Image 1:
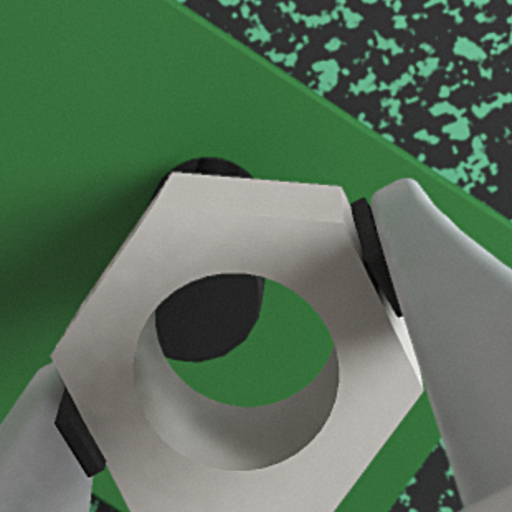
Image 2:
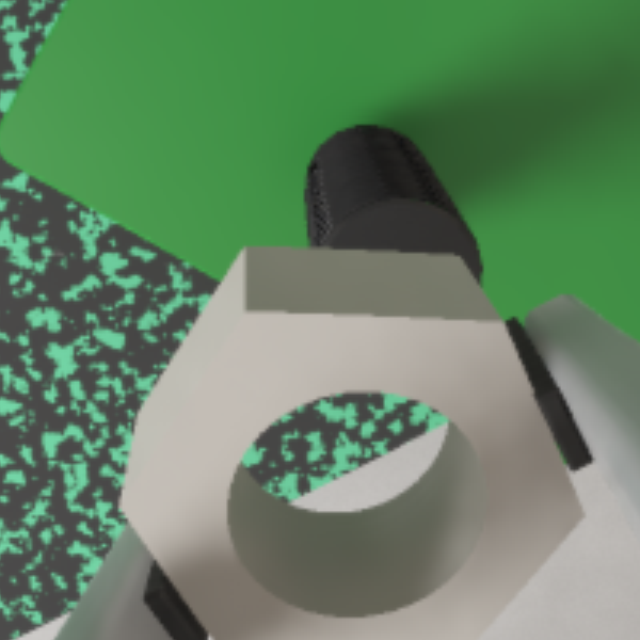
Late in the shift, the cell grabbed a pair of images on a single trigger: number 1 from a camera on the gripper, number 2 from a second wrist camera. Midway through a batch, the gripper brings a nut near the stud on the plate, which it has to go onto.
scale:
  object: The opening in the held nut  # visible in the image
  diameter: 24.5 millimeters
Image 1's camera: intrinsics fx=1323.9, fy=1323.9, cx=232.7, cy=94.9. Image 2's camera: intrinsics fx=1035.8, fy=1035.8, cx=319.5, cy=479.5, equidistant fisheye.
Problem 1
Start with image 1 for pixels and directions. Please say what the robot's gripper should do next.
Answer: Shift the nut 8.7 mm left and 6.7 mm away from the camera. Then push it straight on.
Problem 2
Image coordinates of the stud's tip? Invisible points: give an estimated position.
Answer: (189, 292)
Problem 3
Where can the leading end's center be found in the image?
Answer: (245, 319)
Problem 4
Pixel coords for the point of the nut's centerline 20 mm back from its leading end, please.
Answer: (235, 371)
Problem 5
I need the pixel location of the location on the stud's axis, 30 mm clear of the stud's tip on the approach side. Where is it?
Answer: (174, 354)
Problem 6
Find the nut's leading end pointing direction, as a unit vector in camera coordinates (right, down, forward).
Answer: [0.07, -0.14, 0.99]
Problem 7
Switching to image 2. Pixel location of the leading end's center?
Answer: (340, 417)
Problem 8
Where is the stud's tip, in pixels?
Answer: (399, 281)
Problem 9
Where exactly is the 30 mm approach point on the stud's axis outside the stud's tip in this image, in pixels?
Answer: (428, 370)
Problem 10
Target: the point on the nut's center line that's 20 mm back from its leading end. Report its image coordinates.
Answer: (358, 509)
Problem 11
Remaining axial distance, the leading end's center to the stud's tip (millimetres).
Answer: 30.5 mm
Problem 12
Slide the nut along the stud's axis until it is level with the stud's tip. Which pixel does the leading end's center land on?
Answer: (328, 318)
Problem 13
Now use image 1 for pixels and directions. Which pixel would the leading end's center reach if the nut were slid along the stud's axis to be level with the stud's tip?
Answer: (251, 261)
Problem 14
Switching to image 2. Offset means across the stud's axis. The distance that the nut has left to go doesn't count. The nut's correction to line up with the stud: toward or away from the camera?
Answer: Toward
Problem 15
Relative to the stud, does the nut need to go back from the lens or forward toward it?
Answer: Forward toward the lens, 3.1 mm.
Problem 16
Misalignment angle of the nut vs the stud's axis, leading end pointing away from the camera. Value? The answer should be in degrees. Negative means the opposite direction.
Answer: 0
